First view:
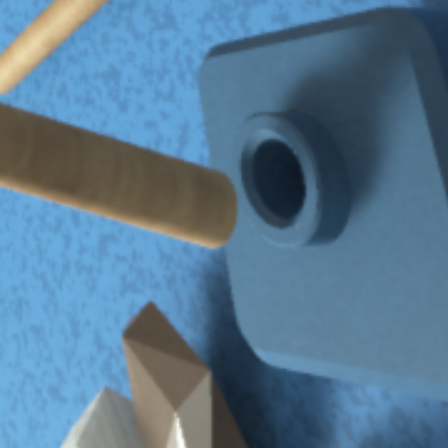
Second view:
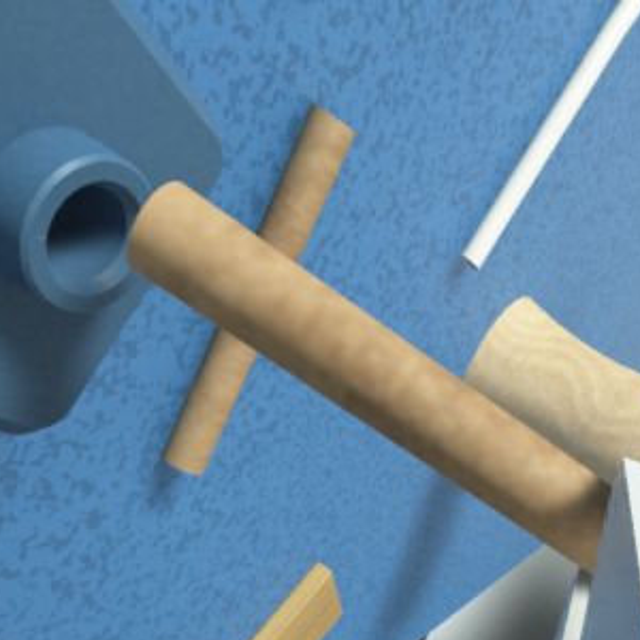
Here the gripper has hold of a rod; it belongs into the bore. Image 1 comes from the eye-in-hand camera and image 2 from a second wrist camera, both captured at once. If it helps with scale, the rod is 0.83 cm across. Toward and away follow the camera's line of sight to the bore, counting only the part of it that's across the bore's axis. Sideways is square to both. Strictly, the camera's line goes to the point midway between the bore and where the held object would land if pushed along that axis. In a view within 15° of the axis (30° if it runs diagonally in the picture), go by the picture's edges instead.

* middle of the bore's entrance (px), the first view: (271, 178)
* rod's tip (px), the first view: (214, 208)
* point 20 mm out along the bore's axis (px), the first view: (126, 182)
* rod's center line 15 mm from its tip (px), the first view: (103, 174)
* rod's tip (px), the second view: (157, 226)
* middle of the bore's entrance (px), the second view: (97, 240)
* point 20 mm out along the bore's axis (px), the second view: (286, 363)
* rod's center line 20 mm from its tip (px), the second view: (367, 370)
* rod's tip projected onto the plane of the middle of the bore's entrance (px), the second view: (98, 187)
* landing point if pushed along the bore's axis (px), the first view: (256, 206)

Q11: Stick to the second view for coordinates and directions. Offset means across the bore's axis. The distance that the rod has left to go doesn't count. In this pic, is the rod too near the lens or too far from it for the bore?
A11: Too near

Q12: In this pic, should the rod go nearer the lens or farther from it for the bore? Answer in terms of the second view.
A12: Farther

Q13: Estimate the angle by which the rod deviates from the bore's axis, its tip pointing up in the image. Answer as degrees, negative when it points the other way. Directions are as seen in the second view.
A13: 1.1

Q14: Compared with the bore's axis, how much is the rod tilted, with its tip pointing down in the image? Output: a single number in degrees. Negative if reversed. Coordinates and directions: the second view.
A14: -1.1

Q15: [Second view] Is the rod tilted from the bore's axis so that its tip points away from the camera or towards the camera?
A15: towards

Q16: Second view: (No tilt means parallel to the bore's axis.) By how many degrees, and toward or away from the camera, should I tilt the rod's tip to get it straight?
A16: 15.1 degrees, away from the camera.

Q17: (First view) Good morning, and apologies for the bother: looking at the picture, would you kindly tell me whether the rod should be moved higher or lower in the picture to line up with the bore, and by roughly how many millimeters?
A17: Higher, by 3 mm

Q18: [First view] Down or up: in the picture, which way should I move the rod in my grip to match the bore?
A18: up
